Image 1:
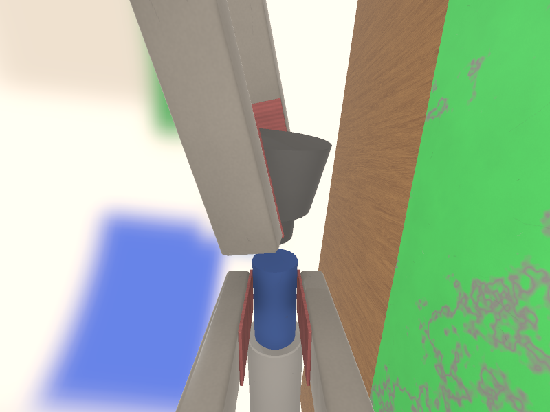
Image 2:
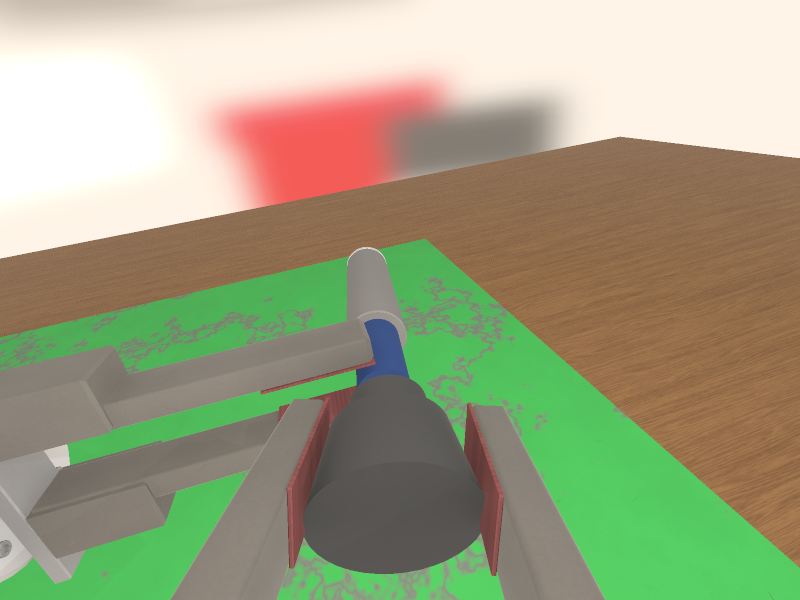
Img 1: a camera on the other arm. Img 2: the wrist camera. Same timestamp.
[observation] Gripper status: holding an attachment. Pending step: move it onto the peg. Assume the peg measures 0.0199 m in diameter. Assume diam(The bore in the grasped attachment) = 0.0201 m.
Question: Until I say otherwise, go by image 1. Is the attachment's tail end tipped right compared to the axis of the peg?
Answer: yes
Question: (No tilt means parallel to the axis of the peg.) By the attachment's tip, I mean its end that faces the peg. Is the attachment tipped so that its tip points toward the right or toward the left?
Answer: Its tip points toward the left.
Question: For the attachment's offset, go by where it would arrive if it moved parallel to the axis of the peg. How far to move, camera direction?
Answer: 1 mm toward the camera.
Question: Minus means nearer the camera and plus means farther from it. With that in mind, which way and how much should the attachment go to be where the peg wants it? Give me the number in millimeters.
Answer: -1 mm
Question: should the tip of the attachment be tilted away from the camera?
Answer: no
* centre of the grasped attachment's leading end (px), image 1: [262, 231]
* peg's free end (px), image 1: [274, 259]
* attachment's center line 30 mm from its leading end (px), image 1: [269, 161]
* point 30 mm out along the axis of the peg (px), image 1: [274, 193]
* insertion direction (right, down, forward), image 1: [0.00, 0.94, 0.34]
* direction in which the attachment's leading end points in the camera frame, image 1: [-0.10, 0.91, 0.39]
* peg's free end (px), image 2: [384, 392]
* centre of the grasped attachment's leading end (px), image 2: [387, 404]
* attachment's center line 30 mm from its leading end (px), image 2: [394, 488]
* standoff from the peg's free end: 13 mm
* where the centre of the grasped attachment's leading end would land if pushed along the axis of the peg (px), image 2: [384, 380]
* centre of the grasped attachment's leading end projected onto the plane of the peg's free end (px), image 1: [263, 258]
